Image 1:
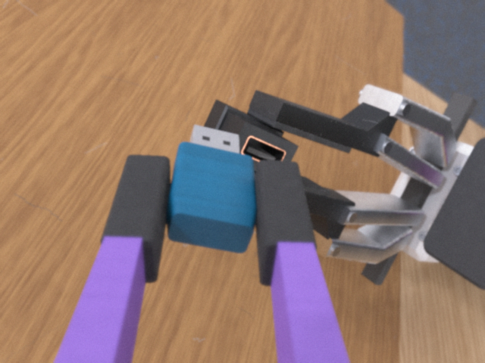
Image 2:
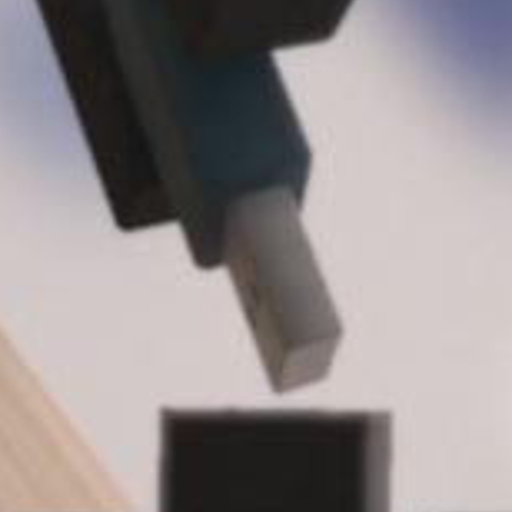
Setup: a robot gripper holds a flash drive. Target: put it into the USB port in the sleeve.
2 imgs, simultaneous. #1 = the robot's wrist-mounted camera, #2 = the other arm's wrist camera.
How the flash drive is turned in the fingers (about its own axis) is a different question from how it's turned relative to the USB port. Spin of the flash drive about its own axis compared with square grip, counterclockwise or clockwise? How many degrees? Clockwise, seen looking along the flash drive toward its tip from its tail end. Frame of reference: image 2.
Clockwise, 12 degrees

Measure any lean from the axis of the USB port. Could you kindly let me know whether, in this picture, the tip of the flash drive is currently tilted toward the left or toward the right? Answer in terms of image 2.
The tip is tilted toward the right.

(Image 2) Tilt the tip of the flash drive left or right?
Left

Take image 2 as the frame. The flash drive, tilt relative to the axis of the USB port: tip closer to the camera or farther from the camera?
Closer

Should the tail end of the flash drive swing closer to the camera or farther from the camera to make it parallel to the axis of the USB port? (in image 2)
Closer

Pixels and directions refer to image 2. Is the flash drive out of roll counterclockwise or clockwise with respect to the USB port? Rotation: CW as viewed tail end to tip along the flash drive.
Counterclockwise

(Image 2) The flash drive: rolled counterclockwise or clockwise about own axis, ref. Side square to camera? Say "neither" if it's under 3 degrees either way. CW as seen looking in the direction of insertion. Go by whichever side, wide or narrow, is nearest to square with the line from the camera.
Counterclockwise

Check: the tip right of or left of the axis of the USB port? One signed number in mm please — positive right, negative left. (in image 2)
1.4

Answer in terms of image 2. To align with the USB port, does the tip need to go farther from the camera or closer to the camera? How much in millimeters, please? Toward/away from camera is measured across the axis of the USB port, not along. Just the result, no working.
Closer, 17.2 mm

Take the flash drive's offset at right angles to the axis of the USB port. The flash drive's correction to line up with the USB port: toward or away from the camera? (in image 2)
Toward

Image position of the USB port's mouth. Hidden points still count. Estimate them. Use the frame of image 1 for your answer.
(263, 152)

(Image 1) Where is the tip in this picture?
(214, 136)

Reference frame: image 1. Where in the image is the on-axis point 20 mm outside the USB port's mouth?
(296, 175)

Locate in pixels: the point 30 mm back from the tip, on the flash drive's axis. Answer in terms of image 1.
(211, 210)

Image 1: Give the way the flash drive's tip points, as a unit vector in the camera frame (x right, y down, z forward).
[-0.03, -0.59, 0.80]

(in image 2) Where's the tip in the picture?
(308, 366)

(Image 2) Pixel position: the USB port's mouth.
(287, 409)

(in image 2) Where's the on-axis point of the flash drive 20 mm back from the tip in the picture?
(217, 127)

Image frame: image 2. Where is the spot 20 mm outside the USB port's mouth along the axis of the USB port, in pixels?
(293, 87)

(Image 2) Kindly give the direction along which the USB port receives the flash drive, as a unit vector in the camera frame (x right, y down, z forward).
[-0.01, 1.00, -0.06]

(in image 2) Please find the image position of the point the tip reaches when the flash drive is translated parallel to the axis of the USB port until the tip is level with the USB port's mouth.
(307, 410)

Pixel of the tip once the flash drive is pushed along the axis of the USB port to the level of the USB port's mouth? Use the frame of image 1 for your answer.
(211, 133)

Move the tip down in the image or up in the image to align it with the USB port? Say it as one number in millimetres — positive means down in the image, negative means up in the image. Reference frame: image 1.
7.2
